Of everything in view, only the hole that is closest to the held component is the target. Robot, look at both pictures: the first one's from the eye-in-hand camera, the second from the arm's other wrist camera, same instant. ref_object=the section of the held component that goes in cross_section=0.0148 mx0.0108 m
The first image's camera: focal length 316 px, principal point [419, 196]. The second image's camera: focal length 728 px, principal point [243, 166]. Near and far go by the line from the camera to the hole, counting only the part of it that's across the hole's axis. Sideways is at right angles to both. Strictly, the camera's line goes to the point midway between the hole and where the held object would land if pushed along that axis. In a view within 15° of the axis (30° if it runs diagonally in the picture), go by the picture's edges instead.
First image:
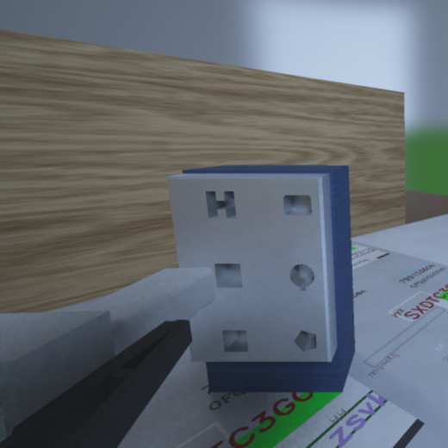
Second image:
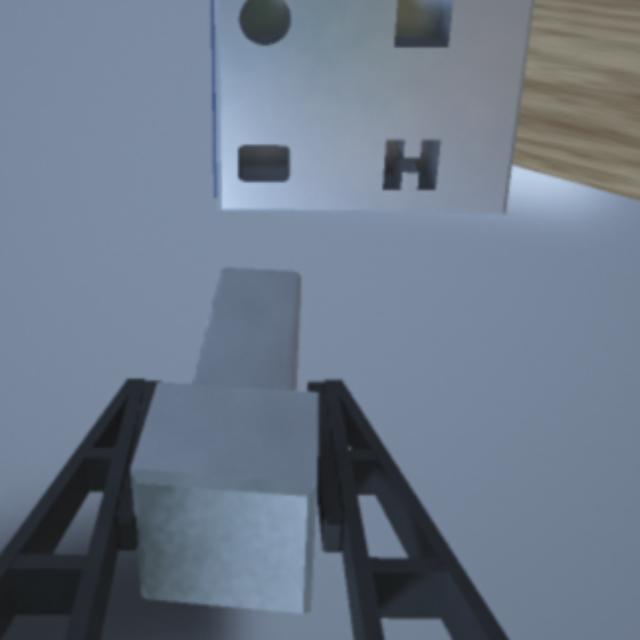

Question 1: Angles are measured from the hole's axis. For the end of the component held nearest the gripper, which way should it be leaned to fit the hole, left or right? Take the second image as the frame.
right
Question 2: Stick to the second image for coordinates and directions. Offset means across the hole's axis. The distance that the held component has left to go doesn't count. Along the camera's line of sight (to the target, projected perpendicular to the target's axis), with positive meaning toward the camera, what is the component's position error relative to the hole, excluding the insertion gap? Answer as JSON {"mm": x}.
{"mm": 7.1}
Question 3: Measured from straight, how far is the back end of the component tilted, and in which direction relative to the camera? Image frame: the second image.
3°, away from the camera
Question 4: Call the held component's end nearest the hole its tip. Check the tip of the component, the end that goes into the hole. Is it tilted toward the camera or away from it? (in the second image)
Toward the camera
